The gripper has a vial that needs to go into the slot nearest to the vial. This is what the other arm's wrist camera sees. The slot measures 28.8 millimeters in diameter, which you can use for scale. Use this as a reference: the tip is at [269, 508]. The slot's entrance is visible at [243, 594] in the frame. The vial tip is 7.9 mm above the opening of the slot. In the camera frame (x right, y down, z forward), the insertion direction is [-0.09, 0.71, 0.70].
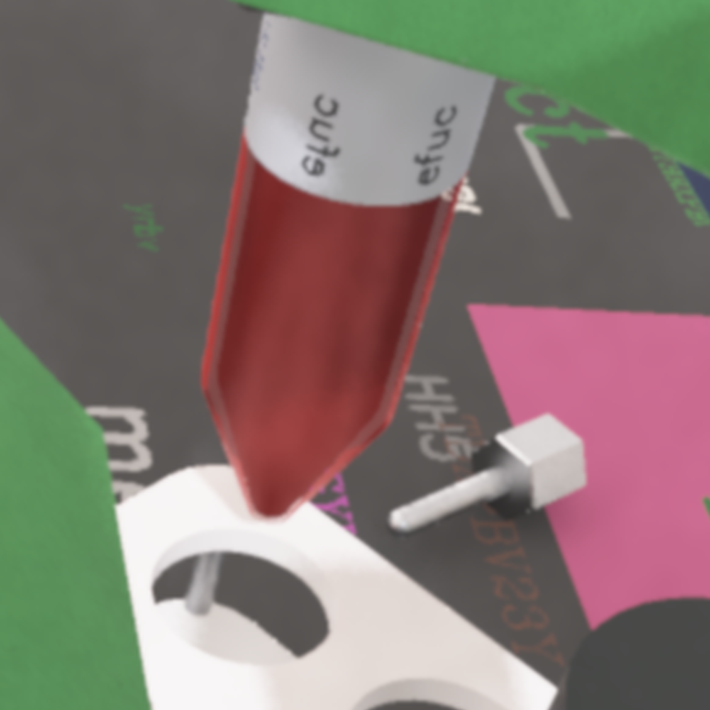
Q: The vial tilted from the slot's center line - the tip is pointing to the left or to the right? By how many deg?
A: 1° right
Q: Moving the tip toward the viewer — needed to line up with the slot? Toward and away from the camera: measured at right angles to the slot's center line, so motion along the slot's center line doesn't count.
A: Yes
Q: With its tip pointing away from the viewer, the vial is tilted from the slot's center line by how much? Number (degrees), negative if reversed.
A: 3
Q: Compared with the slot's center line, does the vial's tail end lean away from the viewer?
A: No
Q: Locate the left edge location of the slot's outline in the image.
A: [152, 569]
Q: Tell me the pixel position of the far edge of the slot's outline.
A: [260, 532]
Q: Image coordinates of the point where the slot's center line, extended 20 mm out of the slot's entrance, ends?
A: [269, 499]
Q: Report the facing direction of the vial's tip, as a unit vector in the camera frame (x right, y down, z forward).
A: [-0.05, 0.68, 0.73]
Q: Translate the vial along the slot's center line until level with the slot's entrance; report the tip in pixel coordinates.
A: [259, 544]
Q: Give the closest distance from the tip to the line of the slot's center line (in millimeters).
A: 11.6
